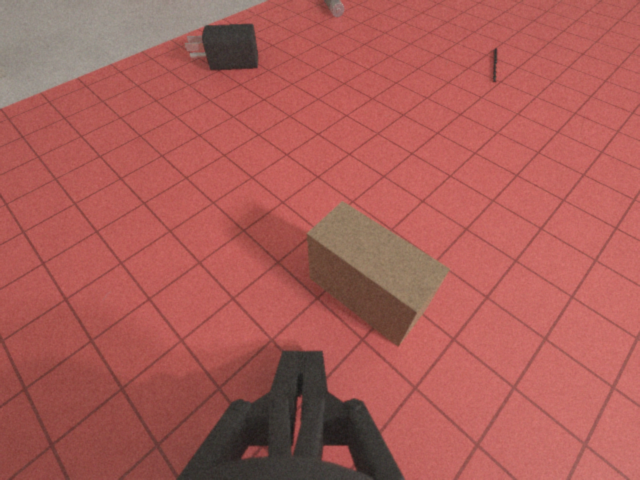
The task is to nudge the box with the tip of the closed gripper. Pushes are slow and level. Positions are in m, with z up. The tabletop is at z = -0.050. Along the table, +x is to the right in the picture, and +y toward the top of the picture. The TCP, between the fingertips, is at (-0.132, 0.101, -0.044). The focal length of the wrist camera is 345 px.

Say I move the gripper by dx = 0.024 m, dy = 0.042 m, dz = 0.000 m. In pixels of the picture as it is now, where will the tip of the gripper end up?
(348, 285)

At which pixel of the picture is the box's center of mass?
(370, 274)

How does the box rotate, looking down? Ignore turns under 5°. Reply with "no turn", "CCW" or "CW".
CW

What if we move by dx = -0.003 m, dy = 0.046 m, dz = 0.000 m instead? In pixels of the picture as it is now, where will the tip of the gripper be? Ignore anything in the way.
(299, 277)
